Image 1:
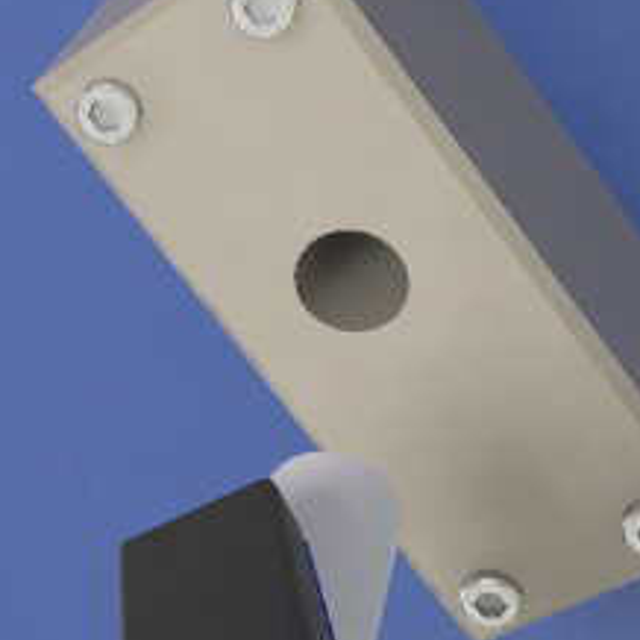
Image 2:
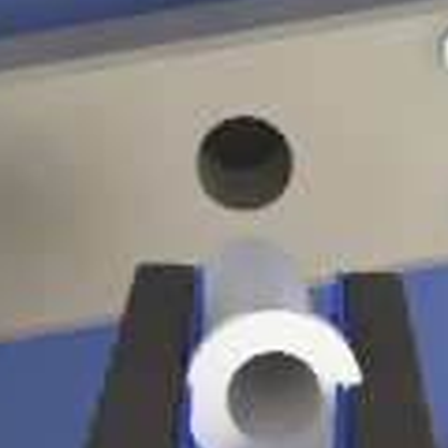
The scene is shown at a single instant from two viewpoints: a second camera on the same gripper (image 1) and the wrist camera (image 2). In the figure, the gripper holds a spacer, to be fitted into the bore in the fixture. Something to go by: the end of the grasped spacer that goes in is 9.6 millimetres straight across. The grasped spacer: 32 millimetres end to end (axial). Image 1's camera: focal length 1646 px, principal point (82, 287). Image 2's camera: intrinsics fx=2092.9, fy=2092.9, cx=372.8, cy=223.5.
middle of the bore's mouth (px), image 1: (351, 281)
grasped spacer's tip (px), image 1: (331, 512)
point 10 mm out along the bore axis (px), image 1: (334, 336)
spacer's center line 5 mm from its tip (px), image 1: (319, 553)
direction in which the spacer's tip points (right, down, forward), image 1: [0.29, -0.42, 0.86]
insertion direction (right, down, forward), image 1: [0.28, -0.46, 0.84]
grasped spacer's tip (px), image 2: (249, 289)
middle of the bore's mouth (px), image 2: (244, 164)
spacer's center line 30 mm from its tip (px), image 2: (272, 390)
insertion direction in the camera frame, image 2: [-0.07, -0.21, 0.98]
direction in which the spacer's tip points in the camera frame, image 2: [-0.11, -0.21, 0.97]
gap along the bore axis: 37 mm
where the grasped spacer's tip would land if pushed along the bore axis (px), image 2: (243, 204)
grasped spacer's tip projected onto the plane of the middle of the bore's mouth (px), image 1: (395, 267)
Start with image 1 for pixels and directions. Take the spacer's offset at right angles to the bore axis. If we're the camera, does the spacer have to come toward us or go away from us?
away from us
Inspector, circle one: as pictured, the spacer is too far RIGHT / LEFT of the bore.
Right
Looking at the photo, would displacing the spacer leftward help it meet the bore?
Yes
